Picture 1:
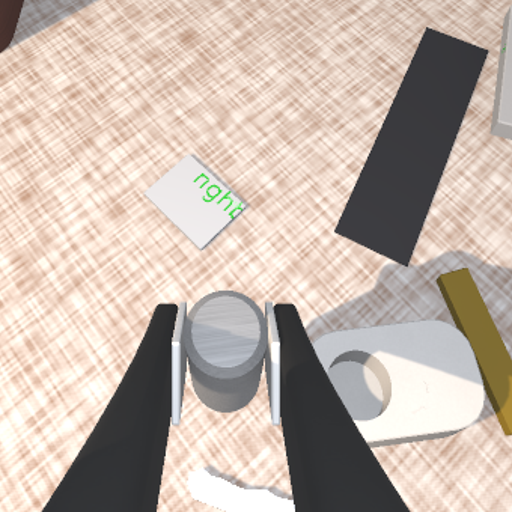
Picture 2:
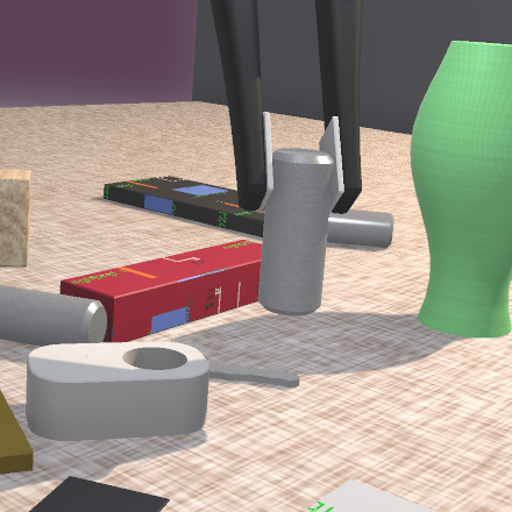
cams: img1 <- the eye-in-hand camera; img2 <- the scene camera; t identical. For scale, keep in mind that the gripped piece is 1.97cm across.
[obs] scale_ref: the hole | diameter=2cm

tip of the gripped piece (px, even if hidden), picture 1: (225, 375)
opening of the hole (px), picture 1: (359, 384)
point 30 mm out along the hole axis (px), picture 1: (376, 362)
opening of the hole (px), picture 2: (155, 358)
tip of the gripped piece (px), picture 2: (288, 308)
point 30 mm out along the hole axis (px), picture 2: (160, 264)
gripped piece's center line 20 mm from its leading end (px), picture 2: (294, 245)
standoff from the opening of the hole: 17 mm
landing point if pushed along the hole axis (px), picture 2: (284, 358)
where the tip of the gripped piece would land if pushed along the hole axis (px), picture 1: (225, 387)

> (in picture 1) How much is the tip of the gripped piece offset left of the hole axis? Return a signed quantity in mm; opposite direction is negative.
+41

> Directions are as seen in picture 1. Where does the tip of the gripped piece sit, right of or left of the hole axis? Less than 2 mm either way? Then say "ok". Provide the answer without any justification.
left

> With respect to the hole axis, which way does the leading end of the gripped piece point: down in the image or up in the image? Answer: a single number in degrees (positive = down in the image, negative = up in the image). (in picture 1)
0.0

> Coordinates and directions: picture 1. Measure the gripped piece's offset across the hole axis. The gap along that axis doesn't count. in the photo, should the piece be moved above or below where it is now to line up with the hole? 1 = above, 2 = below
1

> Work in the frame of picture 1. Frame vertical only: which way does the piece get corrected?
Toward the top

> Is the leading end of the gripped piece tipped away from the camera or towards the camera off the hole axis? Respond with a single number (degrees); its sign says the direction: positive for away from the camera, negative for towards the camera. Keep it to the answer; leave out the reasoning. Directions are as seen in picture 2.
0.0

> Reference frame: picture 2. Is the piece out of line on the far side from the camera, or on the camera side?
On the far side from the camera, 8 mm.

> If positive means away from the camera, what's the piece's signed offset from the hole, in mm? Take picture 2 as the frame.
+8 mm
